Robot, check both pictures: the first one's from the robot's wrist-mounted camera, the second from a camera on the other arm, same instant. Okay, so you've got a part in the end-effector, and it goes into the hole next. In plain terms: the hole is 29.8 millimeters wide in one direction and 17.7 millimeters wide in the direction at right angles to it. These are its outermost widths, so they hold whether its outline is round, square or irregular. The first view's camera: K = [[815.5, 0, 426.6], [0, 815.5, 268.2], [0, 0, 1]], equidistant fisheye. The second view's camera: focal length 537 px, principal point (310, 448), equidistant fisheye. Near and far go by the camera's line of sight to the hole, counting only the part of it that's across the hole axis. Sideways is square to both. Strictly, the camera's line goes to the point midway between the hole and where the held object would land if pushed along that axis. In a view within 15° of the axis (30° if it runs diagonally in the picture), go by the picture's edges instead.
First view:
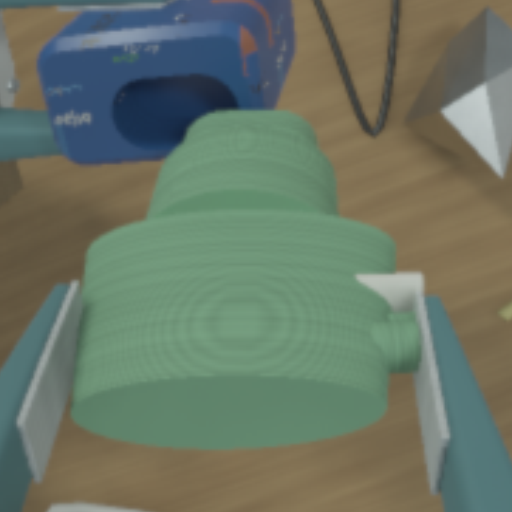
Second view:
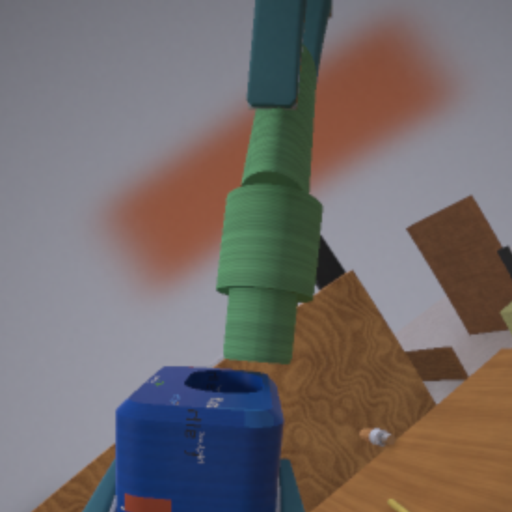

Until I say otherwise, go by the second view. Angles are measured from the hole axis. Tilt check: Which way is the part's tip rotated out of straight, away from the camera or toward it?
The tip is rotated 6° toward the camera.
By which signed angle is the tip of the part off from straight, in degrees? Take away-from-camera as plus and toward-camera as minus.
-6°
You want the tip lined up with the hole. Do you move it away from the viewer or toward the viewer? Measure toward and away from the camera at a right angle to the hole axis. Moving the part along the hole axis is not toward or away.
Toward
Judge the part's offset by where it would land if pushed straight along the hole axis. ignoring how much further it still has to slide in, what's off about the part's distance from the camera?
it's too far
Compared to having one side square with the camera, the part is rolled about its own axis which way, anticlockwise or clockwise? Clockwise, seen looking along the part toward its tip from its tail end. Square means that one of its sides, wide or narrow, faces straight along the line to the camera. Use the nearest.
Clockwise
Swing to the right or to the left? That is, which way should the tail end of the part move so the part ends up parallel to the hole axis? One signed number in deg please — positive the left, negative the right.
+1
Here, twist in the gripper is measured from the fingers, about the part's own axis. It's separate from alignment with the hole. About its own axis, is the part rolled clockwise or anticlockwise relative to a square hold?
Anticlockwise
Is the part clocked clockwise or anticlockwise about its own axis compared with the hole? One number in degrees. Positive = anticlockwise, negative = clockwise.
-5
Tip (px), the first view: (251, 144)
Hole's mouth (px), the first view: (174, 113)
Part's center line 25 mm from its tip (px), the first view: (244, 202)
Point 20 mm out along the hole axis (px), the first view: (149, 154)
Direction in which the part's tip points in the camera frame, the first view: [-0.13, -0.57, 0.81]
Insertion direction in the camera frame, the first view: [-0.02, -0.58, 0.82]
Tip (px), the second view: (258, 360)
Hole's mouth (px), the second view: (225, 380)
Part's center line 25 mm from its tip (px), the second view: (267, 266)
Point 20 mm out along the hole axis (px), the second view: (232, 294)
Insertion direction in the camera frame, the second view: [-0.10, 0.95, 0.28]
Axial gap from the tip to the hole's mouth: 3 mm
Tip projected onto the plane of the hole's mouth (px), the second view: (257, 371)
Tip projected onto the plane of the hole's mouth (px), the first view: (253, 139)
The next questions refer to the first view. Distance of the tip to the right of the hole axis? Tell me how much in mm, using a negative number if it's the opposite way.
+18
